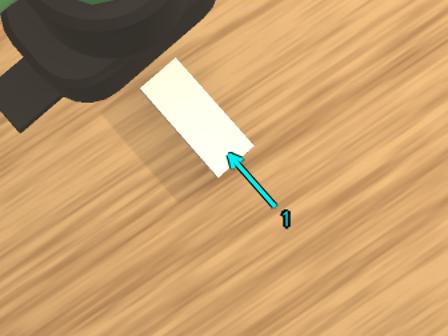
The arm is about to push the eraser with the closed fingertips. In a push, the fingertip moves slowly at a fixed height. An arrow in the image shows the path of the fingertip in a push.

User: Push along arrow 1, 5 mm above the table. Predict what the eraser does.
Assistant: It slides along with almost no turn.
